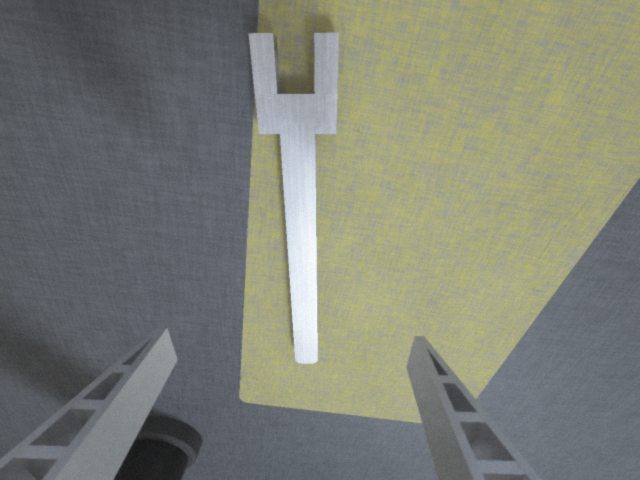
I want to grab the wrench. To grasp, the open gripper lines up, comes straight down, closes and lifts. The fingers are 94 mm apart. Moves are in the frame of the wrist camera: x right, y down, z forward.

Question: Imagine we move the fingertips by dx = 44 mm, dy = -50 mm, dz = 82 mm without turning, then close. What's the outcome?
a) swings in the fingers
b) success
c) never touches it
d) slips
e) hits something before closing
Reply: e
